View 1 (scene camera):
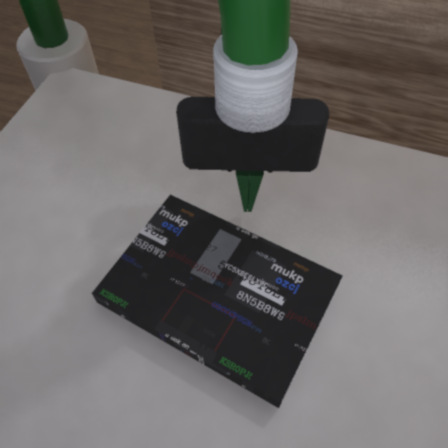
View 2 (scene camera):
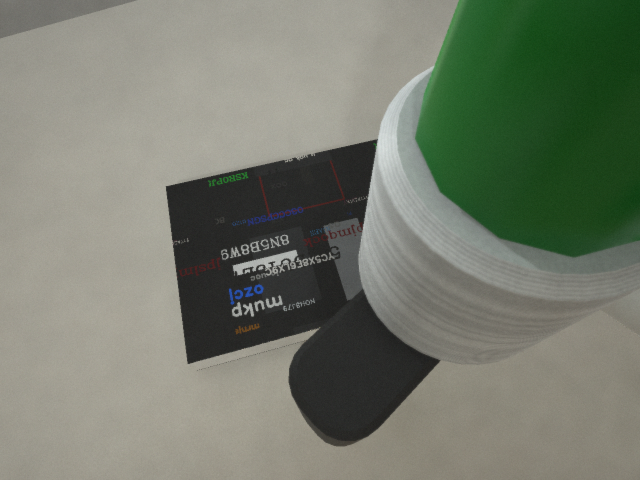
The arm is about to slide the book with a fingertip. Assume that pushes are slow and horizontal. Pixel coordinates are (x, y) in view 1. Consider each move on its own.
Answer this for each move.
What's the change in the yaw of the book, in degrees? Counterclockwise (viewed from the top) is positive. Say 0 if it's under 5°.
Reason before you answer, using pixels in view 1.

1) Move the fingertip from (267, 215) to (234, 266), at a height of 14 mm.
Center of mass: (218, 289)
Looking along the push, its line passes 2 mm left of the center of mass.
That leaves almost no lever to turn it.
Answer: 0

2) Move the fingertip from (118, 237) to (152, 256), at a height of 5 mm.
Center of mass: (218, 289)
Looking along the push, its line passes 2 mm right of the center of mass.
That leaves almost no lever to turn it.
Answer: 0

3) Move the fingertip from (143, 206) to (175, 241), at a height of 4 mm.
Center of mass: (218, 289)
Looking along the push, its line passes 2 mm left of the center of mass.
That leaves almost no lever to turn it.
Answer: 0

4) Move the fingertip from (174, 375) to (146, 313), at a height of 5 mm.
Center of mass: (218, 289)
Looking along the push, its line passes 65 mm left of the center of mass.
Pushing on the left turns it clockwise.
Answer: -13

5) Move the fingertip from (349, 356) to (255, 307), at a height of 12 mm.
Center of mass: (218, 289)
The line of the push goes through the center of mass.
That leaves almost no lever to turn it.
Answer: 0

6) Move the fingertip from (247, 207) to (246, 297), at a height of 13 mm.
Center of mass: (218, 289)
Looking along the push, its line passes 25 mm left of the center of mass.
Pushing on the left turns it clockwise.
Answer: -24

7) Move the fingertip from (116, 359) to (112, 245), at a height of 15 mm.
Center of mass: (218, 289)
Looking along the push, its line passes 90 mm left of the center of mass.
Pushing on the left turns it clockwise.
Answer: -24

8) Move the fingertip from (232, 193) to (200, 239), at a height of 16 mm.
Center of mass: (218, 289)
Looking along the push, its line passes 38 mm right of the center of mass.
Pushing on the right turns it counterclockwise.
Answer: 13
